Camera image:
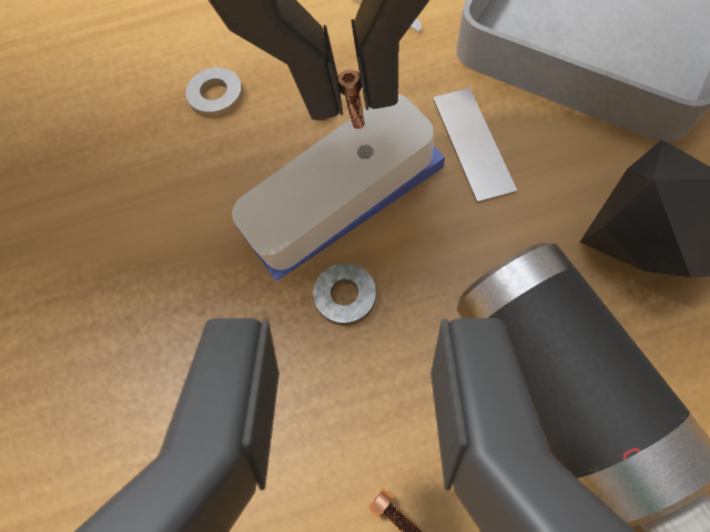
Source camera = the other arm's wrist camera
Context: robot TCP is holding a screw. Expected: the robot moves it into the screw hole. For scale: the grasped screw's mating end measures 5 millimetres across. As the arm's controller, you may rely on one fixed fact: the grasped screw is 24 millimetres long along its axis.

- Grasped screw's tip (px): [358, 124]
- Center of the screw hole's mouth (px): [365, 151]
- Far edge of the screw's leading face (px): [357, 118]
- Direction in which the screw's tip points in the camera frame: [0.14, 0.35, 0.92]
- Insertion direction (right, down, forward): [0.13, 0.32, 0.94]
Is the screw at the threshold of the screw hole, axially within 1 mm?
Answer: No
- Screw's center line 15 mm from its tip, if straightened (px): [352, 98]
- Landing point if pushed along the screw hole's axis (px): [360, 135]
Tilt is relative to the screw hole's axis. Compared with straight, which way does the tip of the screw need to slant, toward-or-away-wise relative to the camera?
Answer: Away from the camera
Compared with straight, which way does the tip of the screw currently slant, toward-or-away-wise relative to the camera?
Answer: Toward the camera
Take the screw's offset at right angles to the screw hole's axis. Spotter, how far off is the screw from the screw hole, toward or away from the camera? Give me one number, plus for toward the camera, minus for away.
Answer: -7.3 mm
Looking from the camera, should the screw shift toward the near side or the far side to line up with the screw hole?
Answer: Near side
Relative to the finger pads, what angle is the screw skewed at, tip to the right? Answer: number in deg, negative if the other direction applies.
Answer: 0
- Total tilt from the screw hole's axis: 2°
